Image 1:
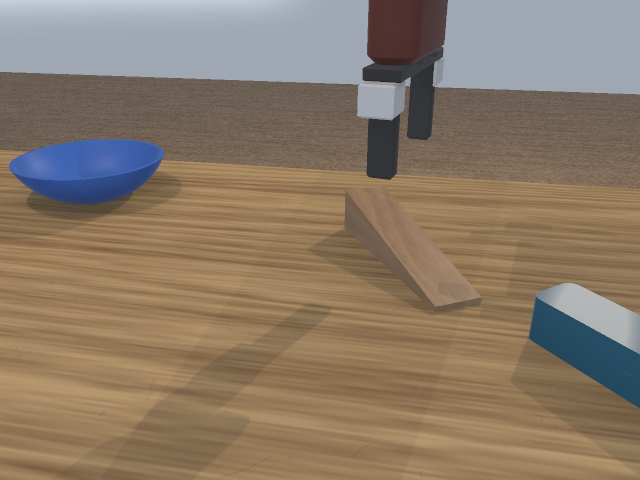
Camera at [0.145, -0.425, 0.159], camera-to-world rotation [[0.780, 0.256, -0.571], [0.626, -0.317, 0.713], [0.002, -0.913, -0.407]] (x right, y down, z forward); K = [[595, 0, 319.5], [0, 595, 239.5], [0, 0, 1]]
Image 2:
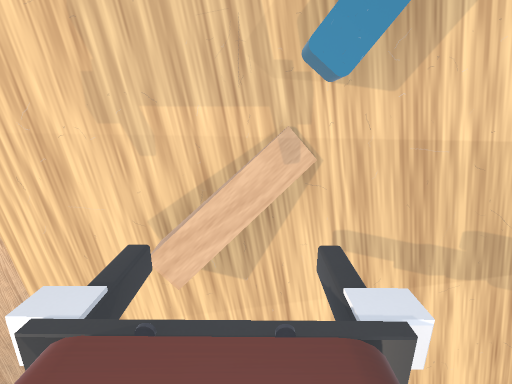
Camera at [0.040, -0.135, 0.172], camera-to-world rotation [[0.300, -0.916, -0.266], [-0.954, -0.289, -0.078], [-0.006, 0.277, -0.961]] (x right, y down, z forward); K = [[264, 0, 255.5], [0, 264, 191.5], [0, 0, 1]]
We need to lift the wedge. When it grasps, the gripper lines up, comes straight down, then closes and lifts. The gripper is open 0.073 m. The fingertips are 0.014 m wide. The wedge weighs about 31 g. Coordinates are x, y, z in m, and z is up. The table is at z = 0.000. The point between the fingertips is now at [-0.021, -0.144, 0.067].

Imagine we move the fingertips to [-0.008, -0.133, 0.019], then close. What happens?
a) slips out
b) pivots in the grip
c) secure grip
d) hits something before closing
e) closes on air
e

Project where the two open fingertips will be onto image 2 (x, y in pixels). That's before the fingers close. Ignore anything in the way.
[169, 192] and [290, 193]

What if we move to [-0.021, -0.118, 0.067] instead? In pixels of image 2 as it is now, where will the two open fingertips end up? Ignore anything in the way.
[94, 240] and [260, 241]

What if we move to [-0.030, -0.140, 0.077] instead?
[131, 286] and [306, 287]

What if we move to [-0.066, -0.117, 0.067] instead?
[81, 322] and [232, 323]

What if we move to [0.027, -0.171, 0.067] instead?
[241, 174] and [421, 175]
